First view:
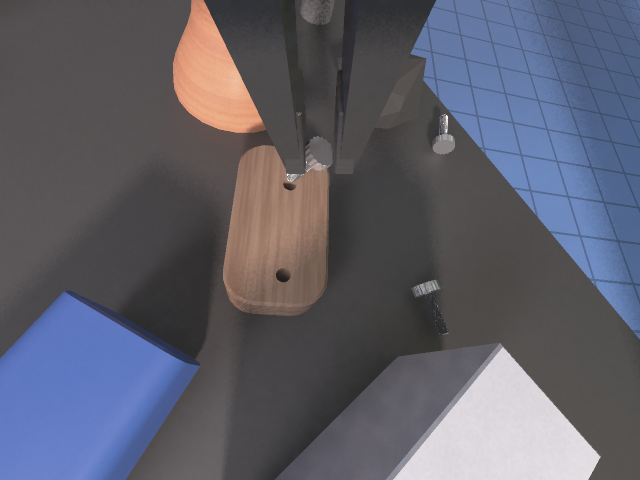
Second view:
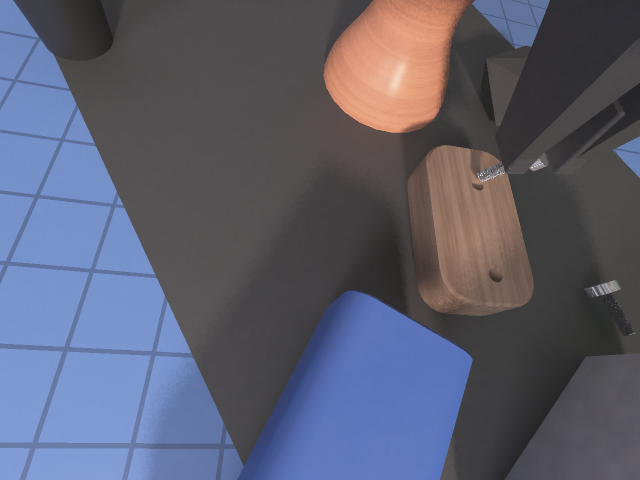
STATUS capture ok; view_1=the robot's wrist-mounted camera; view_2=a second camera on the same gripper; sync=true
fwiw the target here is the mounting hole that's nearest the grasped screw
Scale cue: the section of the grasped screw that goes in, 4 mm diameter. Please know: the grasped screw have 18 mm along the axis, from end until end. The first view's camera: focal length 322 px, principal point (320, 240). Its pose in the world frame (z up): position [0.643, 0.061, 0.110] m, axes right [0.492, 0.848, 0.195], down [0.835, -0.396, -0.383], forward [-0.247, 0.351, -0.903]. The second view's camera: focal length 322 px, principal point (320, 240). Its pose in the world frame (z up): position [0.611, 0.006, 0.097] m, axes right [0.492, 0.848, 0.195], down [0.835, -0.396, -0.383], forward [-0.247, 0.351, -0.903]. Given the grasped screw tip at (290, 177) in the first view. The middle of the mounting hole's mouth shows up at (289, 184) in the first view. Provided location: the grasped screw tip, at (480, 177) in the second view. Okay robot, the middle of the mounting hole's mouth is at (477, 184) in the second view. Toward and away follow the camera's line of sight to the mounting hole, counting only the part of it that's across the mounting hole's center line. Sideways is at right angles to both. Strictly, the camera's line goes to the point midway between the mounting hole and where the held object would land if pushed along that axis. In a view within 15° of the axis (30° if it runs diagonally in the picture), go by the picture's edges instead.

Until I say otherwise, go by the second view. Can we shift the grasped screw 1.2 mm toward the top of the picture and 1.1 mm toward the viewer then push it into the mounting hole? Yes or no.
No. That move goes the wrong way. Swing the grasped screw's top 18 degrees toward the top of the picture and 17 degrees toward the viewer, pivoting on its bottom. Move the grasped screw 1.2 mm toward the bottom of the picture and 1.1 mm toward the viewer. Then slide it straight in.
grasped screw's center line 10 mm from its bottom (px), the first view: (307, 163)
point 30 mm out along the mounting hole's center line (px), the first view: (302, 121)
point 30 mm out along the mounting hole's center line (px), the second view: (552, 121)
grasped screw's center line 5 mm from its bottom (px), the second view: (495, 170)
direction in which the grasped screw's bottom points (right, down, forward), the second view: [-0.58, 0.27, 0.77]
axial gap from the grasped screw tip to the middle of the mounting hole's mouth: 2.0 mm
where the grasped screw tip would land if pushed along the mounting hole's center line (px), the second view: (476, 180)
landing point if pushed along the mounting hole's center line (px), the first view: (290, 180)
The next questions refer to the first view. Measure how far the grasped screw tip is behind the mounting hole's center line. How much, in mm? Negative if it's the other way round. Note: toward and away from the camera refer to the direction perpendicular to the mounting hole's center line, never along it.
1.6
